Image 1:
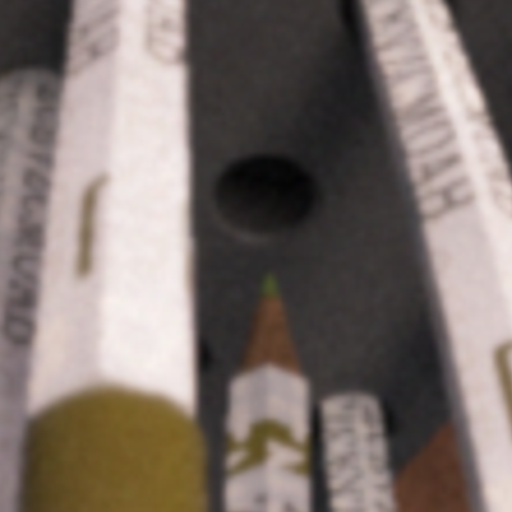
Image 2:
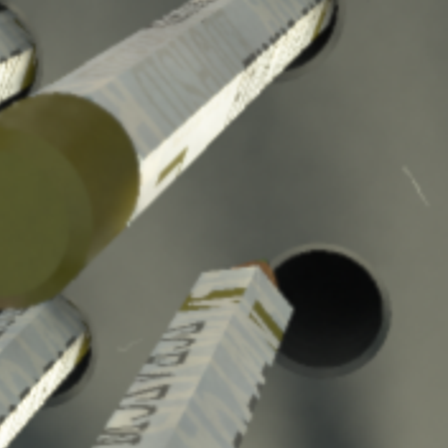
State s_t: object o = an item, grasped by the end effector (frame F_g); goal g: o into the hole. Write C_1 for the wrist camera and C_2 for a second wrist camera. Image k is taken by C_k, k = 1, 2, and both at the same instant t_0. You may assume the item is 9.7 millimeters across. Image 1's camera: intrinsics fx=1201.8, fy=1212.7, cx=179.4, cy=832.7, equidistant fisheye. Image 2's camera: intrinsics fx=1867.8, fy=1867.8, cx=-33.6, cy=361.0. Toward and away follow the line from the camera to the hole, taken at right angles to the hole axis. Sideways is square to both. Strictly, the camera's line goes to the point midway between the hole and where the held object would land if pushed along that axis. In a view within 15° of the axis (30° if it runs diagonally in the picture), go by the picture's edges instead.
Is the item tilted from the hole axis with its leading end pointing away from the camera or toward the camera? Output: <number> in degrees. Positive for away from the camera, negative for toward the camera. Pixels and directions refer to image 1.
+0.5
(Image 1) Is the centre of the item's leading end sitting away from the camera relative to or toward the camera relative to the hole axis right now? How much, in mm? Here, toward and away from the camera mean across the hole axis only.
away, 7.9 mm
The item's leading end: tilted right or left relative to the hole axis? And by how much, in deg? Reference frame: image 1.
right, 3.3 deg
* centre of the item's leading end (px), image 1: (269, 277)
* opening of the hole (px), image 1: (266, 200)
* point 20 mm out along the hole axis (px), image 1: (276, 301)
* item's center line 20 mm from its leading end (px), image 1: (269, 385)
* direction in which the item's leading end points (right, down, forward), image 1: [0.05, -0.90, 0.43]
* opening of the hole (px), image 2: (319, 311)
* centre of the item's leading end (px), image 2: (263, 263)
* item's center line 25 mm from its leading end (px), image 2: (232, 324)
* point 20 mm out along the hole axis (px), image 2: (292, 369)
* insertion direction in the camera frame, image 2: [0.30, -0.29, 0.91]
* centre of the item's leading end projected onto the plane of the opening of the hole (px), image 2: (272, 249)
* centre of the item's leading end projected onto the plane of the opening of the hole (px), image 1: (266, 249)
